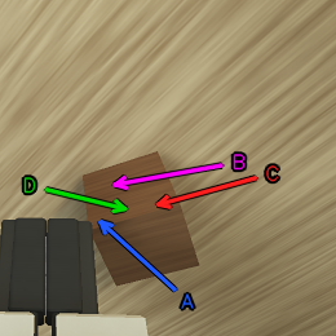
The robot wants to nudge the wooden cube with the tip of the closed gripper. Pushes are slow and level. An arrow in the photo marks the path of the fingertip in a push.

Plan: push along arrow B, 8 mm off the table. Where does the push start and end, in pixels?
From [221, 165] to [115, 184]

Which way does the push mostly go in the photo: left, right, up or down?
left

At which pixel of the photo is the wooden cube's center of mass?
[137, 217]

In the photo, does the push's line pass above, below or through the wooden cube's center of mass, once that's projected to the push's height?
Above it

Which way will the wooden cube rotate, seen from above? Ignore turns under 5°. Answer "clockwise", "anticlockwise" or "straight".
anticlockwise
